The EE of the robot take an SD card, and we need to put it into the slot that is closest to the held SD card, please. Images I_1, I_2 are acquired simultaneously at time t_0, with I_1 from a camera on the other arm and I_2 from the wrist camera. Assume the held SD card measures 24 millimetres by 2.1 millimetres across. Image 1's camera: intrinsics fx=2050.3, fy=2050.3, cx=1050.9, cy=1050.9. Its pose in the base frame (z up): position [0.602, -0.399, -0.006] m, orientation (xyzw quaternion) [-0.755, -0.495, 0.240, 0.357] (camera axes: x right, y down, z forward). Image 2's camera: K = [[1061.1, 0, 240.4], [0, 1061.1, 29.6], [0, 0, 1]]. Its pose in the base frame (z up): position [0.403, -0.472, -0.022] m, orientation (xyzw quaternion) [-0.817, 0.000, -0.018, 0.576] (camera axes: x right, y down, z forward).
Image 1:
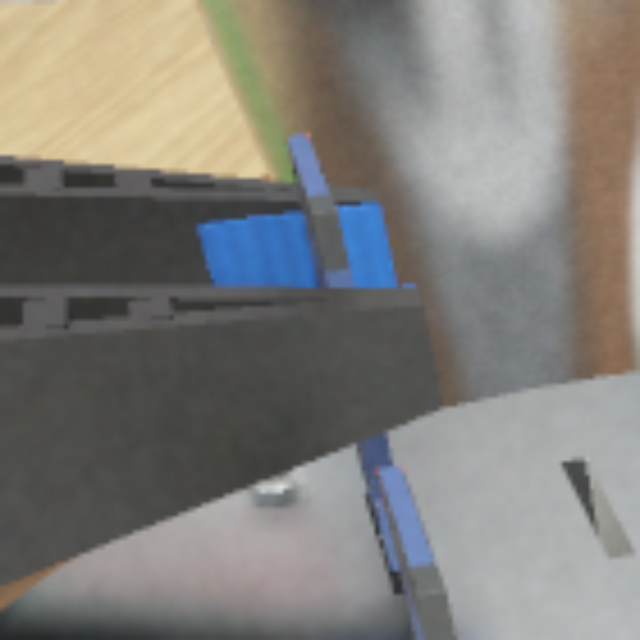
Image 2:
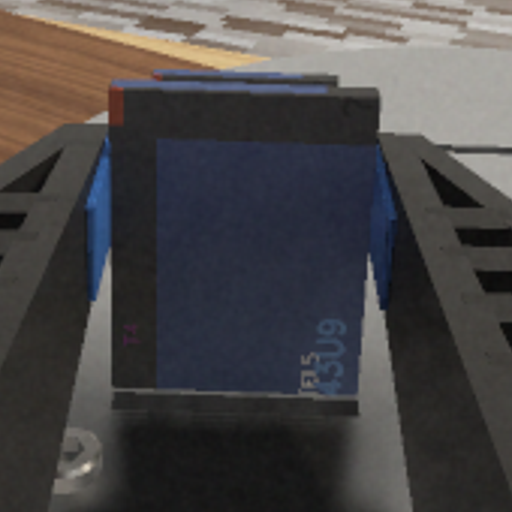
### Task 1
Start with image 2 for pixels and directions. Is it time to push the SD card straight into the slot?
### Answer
Yes. It's lined up and straight, so slide it straight in.
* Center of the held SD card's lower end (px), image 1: [387, 518]
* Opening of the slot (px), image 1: [392, 539]
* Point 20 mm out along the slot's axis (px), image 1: [345, 334]
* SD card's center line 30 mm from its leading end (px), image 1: [315, 195]
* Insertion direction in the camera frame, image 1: [0.01, 0.78, 0.63]
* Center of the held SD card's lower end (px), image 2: [234, 386]
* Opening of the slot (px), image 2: [235, 404]
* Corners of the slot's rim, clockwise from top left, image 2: [113, 391], [357, 399], [359, 417], [110, 409]
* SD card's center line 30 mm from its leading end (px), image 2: [244, 107]
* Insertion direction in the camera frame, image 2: [-0.03, 0.94, 0.34]
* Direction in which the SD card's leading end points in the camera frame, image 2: [-0.03, 0.94, 0.33]
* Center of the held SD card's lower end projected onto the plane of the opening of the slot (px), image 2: [234, 404]
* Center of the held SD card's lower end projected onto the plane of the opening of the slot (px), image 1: [392, 539]
